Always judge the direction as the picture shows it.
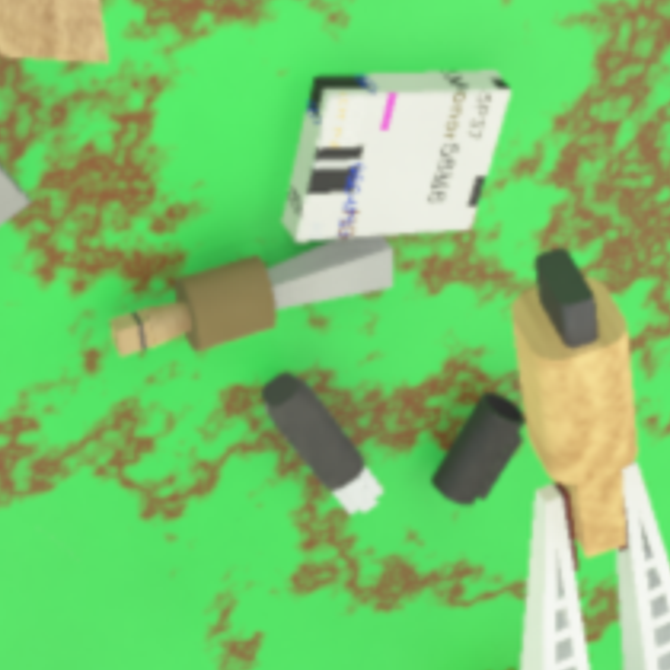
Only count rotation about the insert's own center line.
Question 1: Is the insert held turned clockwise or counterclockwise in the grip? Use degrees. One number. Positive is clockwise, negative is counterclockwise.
8
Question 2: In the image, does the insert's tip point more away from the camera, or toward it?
toward
